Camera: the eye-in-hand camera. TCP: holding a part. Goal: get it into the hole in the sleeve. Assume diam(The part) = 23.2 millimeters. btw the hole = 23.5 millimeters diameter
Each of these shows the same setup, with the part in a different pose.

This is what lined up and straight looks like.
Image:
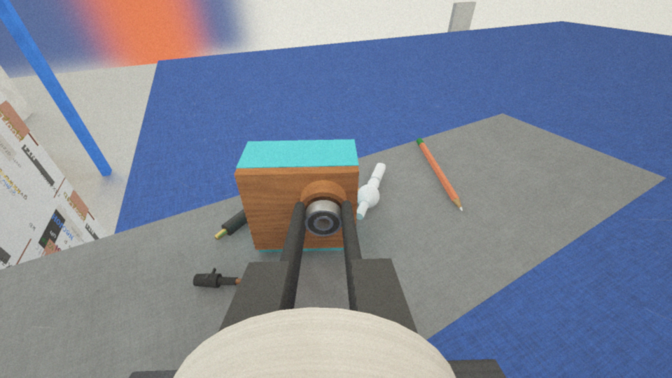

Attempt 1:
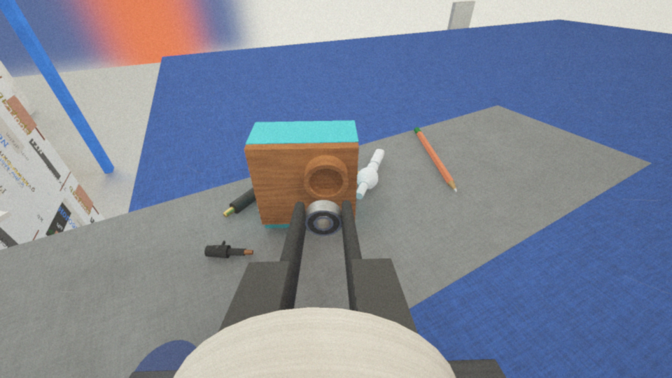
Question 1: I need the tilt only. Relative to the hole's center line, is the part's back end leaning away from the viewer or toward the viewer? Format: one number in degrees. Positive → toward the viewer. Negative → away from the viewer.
0
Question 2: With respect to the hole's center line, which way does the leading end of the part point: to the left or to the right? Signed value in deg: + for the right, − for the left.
0
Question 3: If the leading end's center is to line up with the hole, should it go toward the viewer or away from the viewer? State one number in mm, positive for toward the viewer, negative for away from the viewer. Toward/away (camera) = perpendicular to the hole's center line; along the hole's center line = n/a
4.7
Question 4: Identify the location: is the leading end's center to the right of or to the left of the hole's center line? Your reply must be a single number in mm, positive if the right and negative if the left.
-1.7
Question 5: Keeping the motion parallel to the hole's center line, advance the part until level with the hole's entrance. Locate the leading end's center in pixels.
(323,188)

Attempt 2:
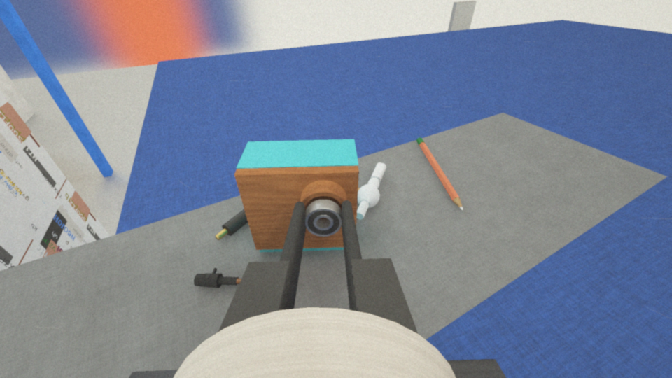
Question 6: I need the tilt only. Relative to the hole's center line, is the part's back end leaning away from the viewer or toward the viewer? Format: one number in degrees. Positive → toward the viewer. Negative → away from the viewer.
4
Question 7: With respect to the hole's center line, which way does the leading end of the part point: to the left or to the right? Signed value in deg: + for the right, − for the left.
0
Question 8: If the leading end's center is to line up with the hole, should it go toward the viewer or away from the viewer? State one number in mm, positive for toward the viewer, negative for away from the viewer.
-0.1
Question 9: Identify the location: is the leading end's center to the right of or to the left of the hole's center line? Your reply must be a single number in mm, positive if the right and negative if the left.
-0.1
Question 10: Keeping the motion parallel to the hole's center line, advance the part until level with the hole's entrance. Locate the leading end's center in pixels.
(323,210)
